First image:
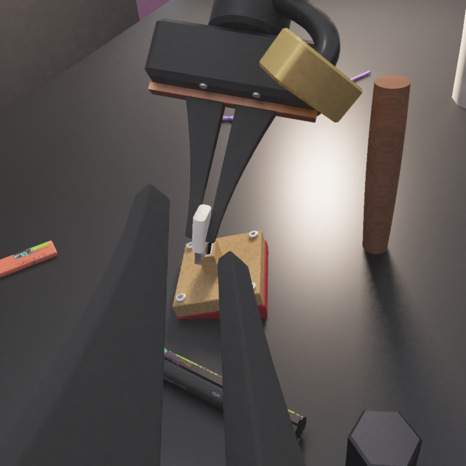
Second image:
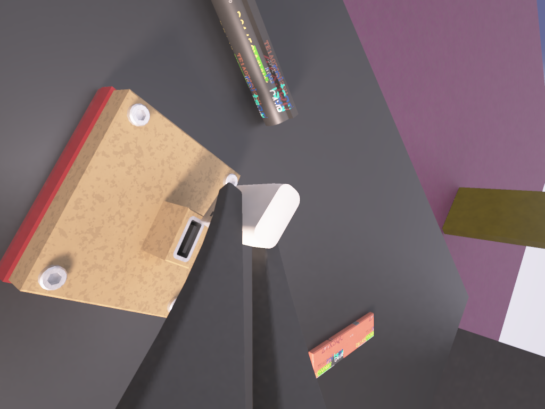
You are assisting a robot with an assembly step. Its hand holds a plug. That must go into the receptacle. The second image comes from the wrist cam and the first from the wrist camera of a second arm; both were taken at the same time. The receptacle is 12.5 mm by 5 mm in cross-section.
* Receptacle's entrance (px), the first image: [207, 248]
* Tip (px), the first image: [200, 258]
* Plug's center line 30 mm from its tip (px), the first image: [201, 222]
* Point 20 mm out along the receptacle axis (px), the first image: [198, 225]
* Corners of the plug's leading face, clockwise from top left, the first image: [199, 252], [206, 253], [201, 265], [194, 263]
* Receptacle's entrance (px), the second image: [189, 239]
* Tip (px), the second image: [214, 210]
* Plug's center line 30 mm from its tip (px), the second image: [261, 214]
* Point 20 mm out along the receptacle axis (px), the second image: [231, 254]
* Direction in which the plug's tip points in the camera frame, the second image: [-0.57, -0.02, 0.82]
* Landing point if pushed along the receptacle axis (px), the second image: [209, 209]
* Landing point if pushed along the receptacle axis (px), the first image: [201, 261]
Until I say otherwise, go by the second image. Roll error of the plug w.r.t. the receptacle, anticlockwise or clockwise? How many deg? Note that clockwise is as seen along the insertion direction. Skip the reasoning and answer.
Clockwise, 11°
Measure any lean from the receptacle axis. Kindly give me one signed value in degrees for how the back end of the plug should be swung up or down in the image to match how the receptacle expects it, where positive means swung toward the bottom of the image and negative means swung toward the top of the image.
+3°
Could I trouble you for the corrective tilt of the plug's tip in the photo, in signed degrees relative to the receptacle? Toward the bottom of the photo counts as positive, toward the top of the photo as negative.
-3°
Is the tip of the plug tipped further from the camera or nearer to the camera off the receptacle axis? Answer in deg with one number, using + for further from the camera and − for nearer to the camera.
19
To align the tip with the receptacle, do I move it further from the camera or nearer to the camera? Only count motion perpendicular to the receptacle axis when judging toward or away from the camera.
Nearer
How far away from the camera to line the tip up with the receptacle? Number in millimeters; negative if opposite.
-4.5
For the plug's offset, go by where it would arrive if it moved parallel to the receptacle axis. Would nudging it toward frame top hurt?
Yes
